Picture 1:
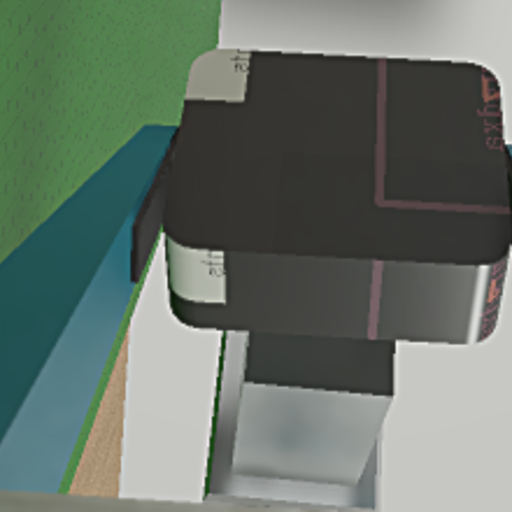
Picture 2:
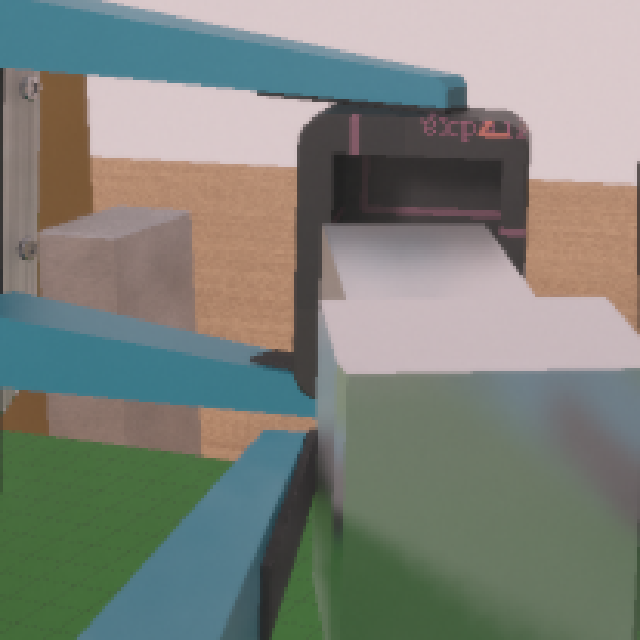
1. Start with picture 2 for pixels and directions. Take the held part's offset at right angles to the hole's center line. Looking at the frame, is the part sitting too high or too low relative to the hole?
Too low

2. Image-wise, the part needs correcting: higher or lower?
Higher

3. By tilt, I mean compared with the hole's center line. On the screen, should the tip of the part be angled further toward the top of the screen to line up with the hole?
No

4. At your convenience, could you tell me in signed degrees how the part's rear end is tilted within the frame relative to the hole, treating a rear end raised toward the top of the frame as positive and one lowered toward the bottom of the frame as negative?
-5°

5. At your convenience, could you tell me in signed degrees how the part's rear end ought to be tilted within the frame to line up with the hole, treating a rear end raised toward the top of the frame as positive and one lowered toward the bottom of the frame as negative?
+5°

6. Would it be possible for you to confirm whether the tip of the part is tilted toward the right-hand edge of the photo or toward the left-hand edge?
It is tilted toward the left-hand edge.

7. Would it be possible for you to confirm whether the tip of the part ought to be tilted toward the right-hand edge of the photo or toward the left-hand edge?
It ought to be tilted toward the right-hand edge.

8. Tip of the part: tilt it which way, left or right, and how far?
12° to the right
